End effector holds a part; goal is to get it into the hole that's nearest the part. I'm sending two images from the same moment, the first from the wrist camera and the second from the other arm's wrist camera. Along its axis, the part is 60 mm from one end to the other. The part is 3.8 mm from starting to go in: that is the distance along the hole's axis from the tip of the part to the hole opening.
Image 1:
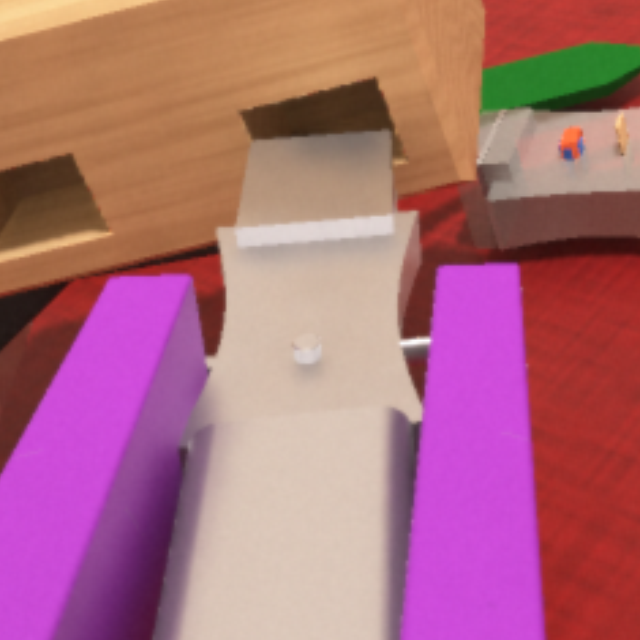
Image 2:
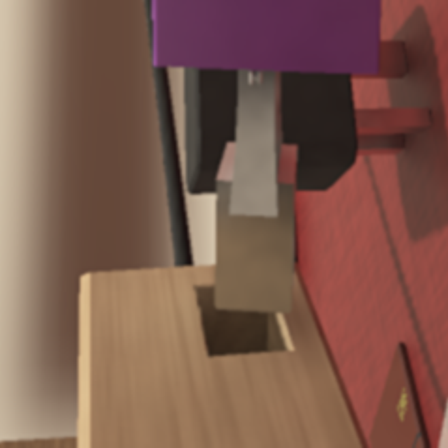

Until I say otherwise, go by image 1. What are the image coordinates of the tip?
(325, 172)
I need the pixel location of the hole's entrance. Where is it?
(323, 137)
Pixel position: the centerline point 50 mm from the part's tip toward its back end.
(295, 591)
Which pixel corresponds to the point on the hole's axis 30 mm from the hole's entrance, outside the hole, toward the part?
(270, 335)
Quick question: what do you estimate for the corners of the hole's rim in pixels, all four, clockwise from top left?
(239, 112), (375, 78), (405, 160), (273, 193)
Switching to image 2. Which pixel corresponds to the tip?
(256, 285)
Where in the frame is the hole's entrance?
(241, 315)
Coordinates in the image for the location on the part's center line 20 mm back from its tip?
(259, 122)
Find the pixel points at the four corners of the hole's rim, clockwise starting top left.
(195, 285), (269, 280), (291, 349), (208, 355)
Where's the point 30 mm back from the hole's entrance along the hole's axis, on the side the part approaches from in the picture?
(247, 79)
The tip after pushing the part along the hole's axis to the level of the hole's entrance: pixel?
(255, 314)
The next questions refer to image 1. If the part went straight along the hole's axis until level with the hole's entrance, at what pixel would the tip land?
(330, 152)
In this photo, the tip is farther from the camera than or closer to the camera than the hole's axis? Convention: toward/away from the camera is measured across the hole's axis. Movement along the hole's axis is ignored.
Farther
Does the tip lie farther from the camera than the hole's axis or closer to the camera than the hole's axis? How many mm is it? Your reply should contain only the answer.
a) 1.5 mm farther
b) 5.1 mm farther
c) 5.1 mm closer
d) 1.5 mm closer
a
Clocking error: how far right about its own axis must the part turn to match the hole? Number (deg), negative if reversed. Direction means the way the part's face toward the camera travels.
-14
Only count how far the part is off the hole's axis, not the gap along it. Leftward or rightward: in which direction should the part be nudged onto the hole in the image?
Leftward
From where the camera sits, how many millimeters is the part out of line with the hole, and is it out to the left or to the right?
1.1 mm, to the right
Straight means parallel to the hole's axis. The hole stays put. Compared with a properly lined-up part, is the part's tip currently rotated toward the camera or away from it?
The tip is rotated 3° away from the camera.
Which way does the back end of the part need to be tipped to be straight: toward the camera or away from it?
The back end needs to be tipped away from the camera.
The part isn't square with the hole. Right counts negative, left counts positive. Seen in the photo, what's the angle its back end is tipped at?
-5°
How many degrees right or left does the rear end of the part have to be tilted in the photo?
5° left.
